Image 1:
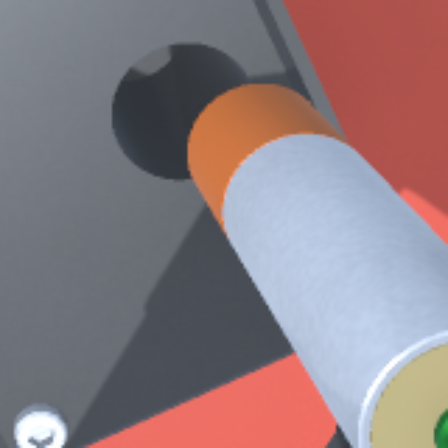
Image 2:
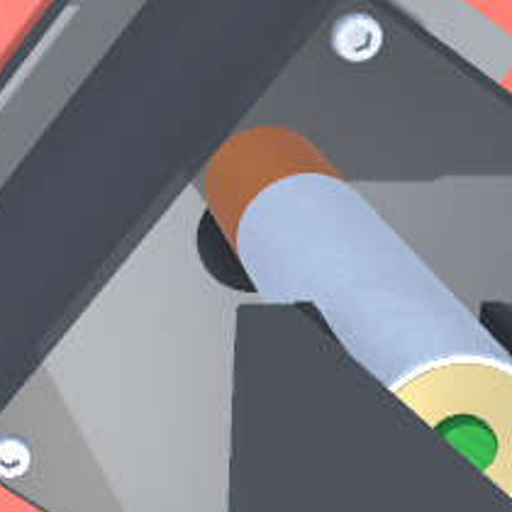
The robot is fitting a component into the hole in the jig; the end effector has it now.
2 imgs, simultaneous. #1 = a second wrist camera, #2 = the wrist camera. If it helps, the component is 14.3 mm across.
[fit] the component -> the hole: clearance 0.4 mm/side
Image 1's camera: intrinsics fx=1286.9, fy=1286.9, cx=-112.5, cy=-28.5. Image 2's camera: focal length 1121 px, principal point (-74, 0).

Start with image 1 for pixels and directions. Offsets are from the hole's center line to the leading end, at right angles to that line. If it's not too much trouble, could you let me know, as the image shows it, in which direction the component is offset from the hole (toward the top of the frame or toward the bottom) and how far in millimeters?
Toward the bottom of the frame, 3.3 mm
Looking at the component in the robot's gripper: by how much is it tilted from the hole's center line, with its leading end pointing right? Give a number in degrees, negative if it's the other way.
0
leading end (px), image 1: (255, 148)
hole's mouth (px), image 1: (183, 112)
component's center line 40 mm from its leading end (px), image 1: (409, 349)
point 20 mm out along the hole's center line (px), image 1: (234, 188)
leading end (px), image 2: (263, 181)
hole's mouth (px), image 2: (257, 236)
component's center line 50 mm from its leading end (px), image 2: (458, 440)
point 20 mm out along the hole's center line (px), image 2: (313, 320)
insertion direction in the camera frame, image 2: [0.00, -0.23, 0.97]
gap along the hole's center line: 1.8 mm
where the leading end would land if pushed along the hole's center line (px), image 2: (259, 176)
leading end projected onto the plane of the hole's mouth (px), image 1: (251, 142)
